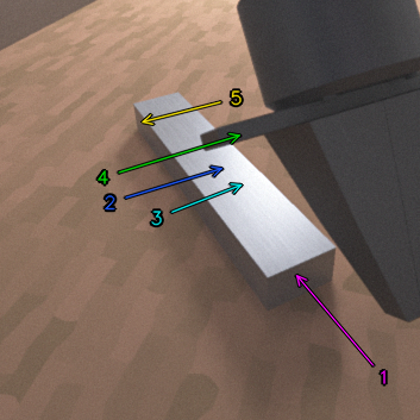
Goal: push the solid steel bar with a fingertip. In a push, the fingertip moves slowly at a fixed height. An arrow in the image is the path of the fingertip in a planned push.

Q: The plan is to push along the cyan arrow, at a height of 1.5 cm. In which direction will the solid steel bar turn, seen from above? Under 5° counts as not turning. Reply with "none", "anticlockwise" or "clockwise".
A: anticlockwise

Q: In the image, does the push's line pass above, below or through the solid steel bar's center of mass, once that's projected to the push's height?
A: Below it

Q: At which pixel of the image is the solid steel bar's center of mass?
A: [211, 172]

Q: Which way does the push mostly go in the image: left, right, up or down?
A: right

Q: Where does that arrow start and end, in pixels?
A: From [171, 212] to [241, 185]
